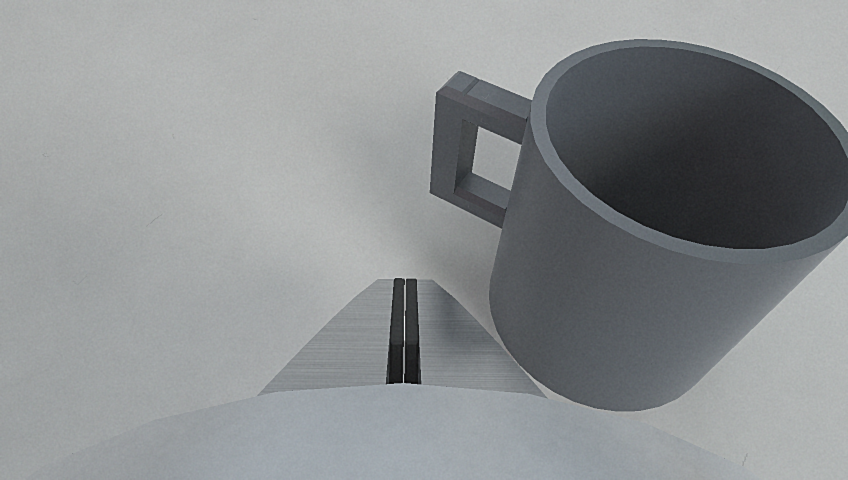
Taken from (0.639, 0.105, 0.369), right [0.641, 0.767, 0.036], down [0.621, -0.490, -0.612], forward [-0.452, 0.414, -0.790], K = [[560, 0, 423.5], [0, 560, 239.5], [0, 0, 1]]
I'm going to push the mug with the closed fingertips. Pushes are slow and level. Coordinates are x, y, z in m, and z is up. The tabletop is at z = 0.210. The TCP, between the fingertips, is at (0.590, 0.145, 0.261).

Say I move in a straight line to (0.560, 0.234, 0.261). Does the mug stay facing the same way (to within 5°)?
No.

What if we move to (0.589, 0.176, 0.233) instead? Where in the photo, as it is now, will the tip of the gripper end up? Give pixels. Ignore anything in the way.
(484, 300)
